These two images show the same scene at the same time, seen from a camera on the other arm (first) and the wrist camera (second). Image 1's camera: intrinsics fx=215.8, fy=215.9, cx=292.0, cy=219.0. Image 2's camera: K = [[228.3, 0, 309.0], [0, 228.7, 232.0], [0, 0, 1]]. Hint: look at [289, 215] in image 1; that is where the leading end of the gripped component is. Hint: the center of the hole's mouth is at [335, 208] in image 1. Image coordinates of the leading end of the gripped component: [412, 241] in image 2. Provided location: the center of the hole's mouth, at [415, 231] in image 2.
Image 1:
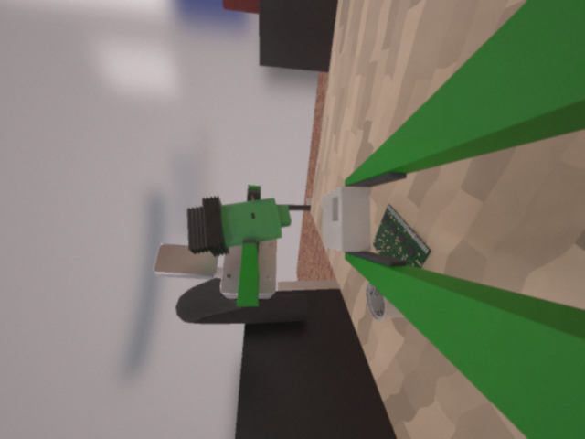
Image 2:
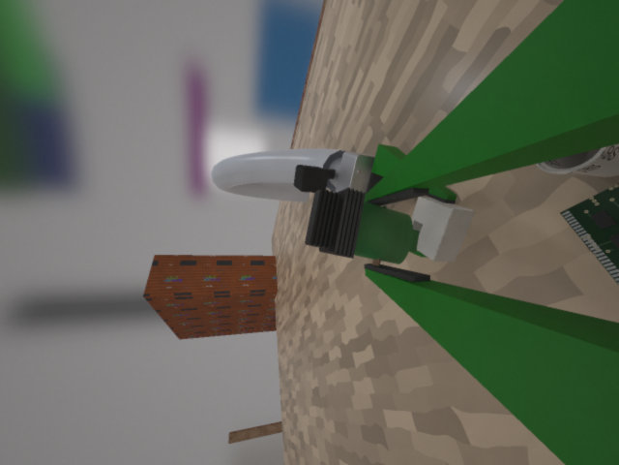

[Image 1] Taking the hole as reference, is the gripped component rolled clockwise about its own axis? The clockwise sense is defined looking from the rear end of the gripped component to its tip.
no
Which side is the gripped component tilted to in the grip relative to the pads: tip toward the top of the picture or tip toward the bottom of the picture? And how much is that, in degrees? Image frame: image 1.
12 deg up
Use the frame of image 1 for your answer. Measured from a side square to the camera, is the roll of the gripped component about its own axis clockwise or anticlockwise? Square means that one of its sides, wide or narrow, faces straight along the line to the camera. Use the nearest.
anticlockwise
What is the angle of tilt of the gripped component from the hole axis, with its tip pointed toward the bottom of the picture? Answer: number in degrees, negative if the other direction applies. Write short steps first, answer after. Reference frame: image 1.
Tip at [289, 215]
50 mm back along its center line: [206, 228]
If it were straight, that would be at [206, 215]
The difference has a component of 13.2 px toward the bottom of the picture
At about 1.69 px/mm, that's 13.2 / 1.69 = 7.8 mm
Its rear end leans asin(7.8 / 50) = 9° that way, so its tip points toward the top of the picture
Answer: -9
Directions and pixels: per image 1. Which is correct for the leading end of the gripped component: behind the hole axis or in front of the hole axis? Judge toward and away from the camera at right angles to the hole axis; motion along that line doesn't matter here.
behind
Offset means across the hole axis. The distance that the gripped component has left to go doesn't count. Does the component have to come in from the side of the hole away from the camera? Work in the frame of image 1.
Yes
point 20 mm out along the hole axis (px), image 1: [298, 208]
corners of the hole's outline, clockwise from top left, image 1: [332, 197], [338, 195], [338, 220], [332, 221]
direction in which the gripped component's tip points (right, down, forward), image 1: [0.97, -0.16, 0.19]
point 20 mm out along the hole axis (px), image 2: [389, 229]
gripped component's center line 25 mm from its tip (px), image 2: [374, 232]
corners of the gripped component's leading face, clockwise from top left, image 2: [409, 231], [419, 231], [416, 252], [406, 251]
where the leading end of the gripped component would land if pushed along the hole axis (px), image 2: [444, 243]
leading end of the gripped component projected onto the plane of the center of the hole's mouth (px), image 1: [321, 215]
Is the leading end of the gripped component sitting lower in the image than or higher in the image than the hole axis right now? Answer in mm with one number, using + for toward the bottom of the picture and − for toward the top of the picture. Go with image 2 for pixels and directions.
6.4
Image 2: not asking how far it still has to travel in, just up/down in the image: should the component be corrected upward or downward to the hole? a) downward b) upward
b
